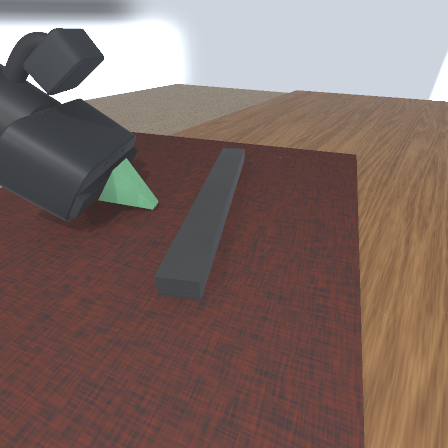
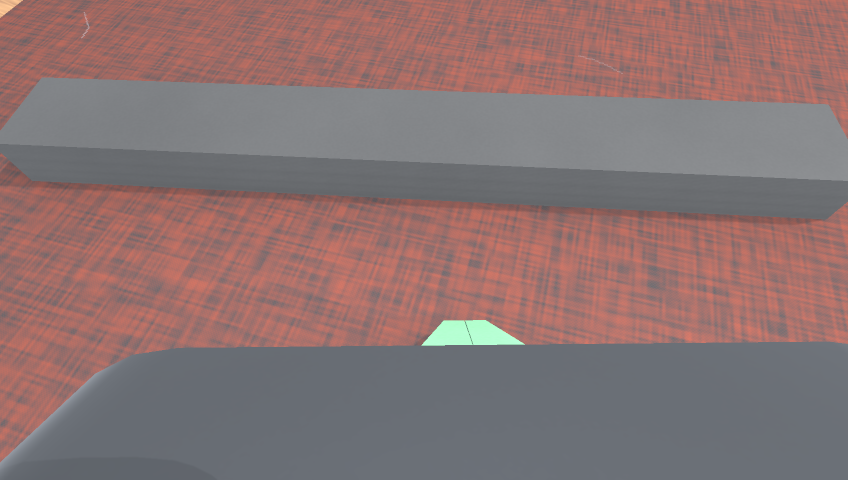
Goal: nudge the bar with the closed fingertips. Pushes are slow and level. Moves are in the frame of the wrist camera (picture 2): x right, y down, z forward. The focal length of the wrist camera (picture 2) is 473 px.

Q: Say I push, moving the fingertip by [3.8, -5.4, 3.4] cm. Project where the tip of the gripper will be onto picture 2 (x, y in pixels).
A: [579, 130]

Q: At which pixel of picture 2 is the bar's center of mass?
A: [411, 144]

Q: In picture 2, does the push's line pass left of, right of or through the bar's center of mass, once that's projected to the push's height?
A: Right of it

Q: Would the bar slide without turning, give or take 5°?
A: No.
